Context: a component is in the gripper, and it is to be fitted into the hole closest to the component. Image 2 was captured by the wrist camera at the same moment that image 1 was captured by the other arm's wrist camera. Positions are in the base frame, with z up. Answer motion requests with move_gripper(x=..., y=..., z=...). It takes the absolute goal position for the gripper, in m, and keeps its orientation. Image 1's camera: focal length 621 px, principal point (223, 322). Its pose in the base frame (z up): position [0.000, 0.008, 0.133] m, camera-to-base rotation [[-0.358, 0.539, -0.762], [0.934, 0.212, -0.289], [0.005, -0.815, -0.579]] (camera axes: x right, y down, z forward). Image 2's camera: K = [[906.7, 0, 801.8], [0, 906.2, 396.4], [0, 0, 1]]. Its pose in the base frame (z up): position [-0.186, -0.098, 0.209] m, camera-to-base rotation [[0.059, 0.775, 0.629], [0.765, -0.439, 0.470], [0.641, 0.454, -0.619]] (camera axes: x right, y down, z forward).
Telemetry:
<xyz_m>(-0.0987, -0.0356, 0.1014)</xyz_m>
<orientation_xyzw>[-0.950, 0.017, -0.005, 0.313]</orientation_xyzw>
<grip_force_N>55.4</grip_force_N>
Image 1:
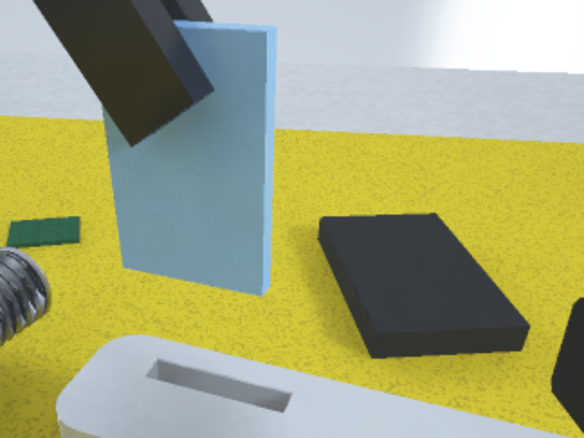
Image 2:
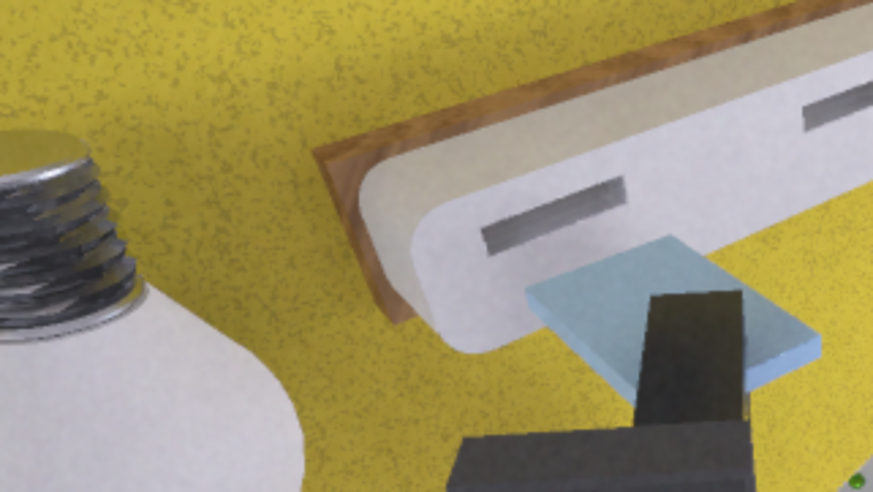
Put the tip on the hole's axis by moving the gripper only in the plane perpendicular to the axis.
move_gripper(x=-0.0985, y=-0.0306, z=0.1014)

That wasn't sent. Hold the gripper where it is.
move_gripper(x=-0.0987, y=-0.0356, z=0.1014)
